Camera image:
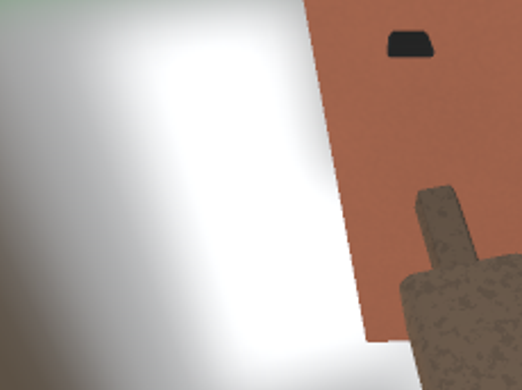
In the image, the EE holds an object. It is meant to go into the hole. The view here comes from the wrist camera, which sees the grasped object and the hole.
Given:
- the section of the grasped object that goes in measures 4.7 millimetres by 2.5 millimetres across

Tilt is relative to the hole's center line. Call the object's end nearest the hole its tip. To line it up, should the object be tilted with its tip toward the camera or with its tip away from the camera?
Tilt it 9° with its tip away from the camera.
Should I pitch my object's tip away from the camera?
Yes.
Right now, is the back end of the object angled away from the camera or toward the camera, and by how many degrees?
Away from the camera, 9 degrees
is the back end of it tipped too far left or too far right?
right
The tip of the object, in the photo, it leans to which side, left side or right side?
left
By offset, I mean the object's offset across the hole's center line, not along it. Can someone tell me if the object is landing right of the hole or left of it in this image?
It's landing right of it.
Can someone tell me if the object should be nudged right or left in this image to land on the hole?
It should be nudged left.
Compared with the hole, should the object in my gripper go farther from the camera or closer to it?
It should go closer to the camera.
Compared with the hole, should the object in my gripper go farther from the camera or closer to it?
It should go closer to the camera.
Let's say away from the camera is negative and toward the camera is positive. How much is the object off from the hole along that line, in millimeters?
-7.1 mm
